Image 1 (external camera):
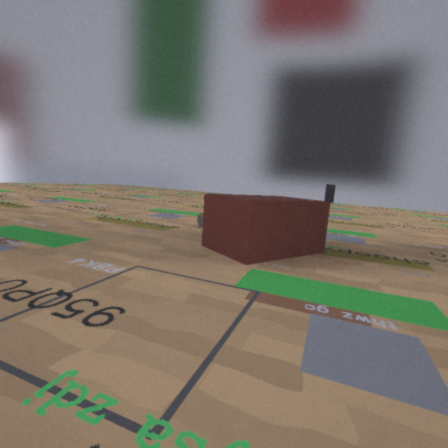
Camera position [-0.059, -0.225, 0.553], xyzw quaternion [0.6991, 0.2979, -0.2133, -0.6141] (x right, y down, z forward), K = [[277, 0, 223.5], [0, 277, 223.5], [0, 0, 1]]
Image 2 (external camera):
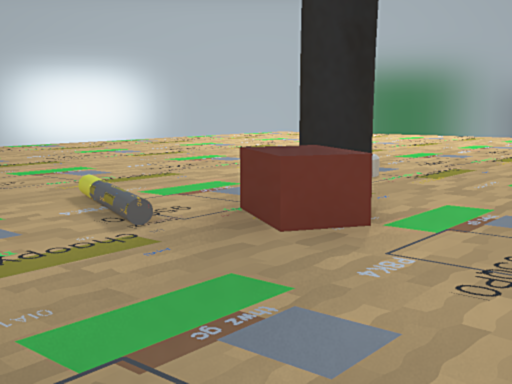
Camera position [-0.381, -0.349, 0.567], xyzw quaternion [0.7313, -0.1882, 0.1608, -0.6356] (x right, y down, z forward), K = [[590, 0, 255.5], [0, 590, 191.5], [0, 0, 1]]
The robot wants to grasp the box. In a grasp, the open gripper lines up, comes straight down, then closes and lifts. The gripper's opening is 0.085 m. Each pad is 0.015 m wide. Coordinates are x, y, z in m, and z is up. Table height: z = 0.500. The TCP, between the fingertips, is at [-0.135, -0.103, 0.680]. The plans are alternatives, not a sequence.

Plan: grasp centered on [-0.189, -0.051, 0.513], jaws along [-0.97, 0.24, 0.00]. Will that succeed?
Yes.

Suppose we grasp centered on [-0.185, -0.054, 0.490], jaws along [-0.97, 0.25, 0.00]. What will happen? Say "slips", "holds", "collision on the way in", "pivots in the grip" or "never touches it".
collision on the way in

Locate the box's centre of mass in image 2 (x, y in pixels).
[300, 183]

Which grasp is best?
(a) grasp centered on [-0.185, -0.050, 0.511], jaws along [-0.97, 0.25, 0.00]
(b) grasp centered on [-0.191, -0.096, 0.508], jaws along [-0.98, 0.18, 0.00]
(a)

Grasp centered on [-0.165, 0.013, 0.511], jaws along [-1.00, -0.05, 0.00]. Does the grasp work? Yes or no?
No

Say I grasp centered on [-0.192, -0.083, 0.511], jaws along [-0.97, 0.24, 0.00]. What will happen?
It's held firmly, and lifts cleanly.

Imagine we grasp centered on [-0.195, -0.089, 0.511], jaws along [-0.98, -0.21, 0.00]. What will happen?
It slips out as the fingers close.

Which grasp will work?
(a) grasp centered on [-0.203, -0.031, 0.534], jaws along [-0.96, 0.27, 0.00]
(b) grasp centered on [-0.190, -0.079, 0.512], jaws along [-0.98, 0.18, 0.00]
(b)

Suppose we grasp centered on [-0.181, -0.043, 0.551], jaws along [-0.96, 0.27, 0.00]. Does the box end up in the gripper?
No.

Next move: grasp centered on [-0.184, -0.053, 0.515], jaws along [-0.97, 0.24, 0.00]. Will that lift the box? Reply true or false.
true

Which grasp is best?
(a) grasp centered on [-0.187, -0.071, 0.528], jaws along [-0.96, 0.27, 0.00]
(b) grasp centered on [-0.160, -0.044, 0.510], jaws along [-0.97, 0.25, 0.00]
(a)
